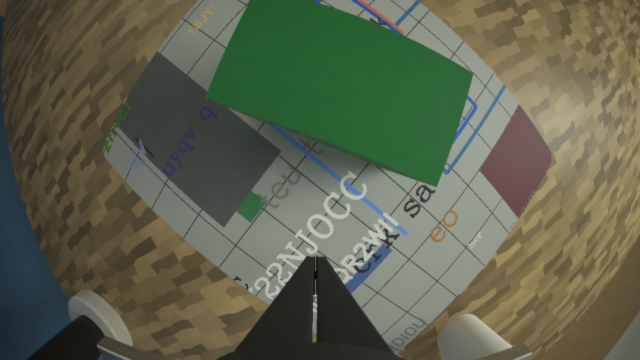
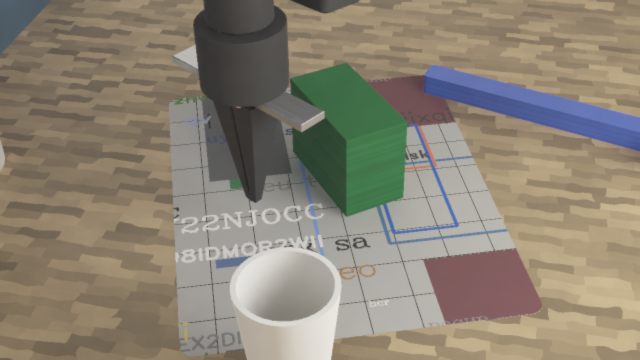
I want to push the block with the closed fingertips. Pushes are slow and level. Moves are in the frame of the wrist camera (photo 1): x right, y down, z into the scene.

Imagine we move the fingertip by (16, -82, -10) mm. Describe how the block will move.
It slides, and turns counterclockwise by about 20° (seen from above).

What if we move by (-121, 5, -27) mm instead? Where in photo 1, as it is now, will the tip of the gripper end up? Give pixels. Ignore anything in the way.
(123, 263)
